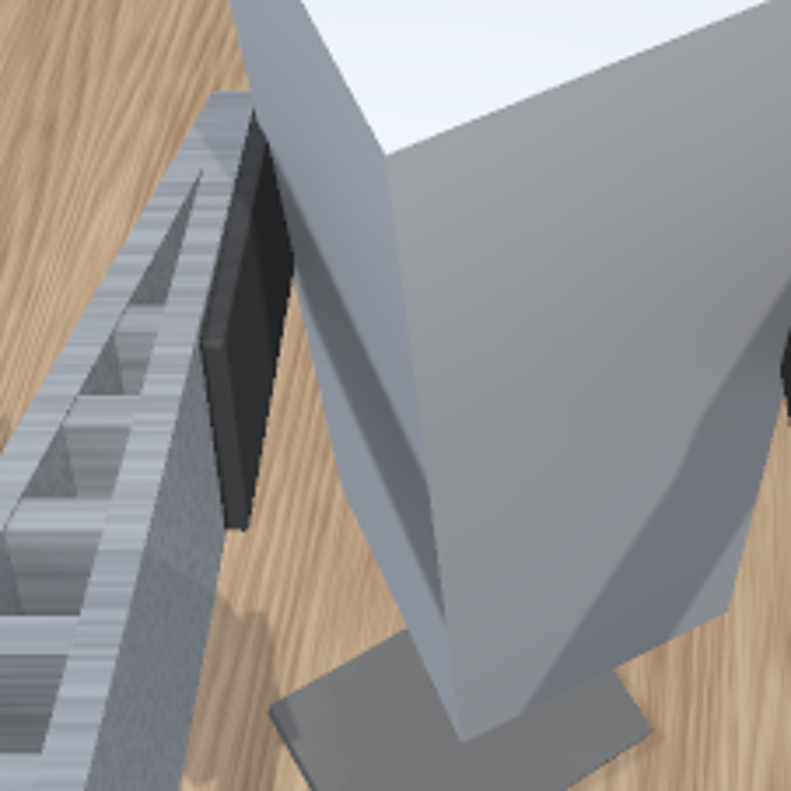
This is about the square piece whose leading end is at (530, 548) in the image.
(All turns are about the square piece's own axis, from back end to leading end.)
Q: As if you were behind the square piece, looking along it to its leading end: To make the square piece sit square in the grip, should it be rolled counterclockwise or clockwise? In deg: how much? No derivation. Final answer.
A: Clockwise, 26°
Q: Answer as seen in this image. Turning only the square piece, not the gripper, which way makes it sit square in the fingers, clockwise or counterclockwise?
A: Clockwise
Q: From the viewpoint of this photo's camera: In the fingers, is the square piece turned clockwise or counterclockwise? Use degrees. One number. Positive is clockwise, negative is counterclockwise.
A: -26
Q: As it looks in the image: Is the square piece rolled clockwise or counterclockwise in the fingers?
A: Counterclockwise
